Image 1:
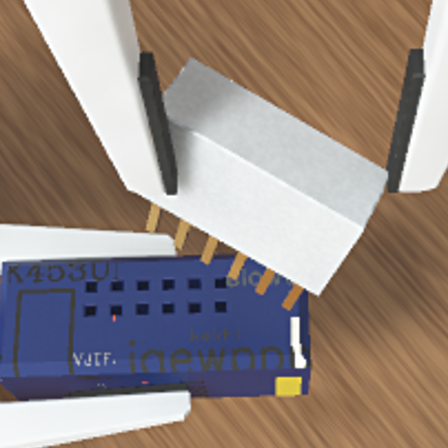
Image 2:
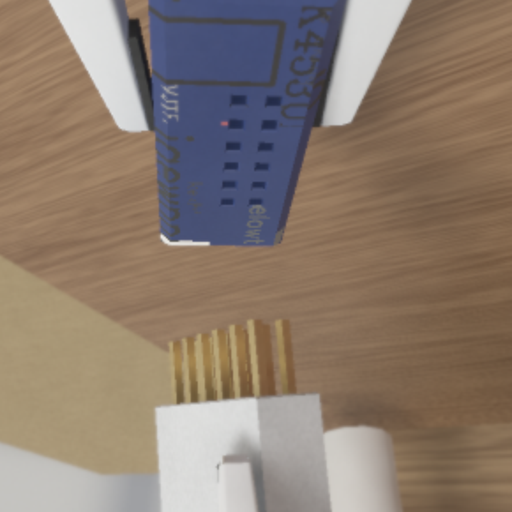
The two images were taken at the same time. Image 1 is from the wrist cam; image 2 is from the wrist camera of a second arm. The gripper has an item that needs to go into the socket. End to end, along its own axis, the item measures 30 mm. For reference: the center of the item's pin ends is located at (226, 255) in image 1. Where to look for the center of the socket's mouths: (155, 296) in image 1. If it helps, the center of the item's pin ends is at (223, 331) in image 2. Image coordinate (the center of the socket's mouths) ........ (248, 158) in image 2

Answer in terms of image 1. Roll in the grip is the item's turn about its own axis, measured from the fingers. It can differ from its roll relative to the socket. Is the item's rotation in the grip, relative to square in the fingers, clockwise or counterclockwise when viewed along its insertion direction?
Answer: Clockwise
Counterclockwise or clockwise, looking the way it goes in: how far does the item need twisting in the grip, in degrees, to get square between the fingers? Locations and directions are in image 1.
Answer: counterclockwise, 25 degrees
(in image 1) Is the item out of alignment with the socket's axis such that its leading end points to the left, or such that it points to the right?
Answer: Left
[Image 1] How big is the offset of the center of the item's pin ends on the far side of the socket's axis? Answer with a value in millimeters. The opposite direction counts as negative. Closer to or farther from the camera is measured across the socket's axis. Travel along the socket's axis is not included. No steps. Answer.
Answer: -7.0
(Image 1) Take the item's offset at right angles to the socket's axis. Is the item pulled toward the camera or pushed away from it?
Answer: pulled
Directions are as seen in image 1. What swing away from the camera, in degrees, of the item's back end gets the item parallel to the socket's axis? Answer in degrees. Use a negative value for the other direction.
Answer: -1
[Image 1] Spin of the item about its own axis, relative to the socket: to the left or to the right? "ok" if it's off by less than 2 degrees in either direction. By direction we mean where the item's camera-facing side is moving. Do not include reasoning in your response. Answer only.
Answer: Left
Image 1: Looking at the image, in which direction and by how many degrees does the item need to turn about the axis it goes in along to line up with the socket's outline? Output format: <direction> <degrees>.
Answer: counterclockwise 28
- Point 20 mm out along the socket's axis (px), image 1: (138, 249)
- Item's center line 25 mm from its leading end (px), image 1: (266, 164)
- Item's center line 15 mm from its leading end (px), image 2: (231, 424)
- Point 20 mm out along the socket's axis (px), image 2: (254, 266)
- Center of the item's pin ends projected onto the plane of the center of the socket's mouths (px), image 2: (221, 210)
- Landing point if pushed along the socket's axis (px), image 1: (234, 310)
